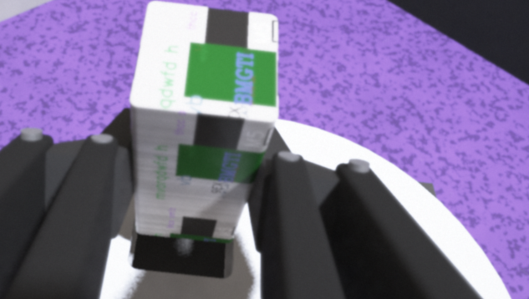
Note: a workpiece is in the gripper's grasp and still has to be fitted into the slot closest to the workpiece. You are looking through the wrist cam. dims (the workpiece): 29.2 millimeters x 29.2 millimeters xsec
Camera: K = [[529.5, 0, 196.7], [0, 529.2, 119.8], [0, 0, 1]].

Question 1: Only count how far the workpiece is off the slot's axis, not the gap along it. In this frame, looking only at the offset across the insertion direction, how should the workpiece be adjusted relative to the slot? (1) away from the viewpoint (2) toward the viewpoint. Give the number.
2
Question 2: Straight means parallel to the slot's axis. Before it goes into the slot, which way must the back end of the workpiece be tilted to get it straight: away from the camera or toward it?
The back end must be tilted 6.8° away from the camera.
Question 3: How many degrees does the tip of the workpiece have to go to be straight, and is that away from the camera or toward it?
6.8°, toward the camera
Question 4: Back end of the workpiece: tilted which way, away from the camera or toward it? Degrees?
Toward the camera, 6.8°
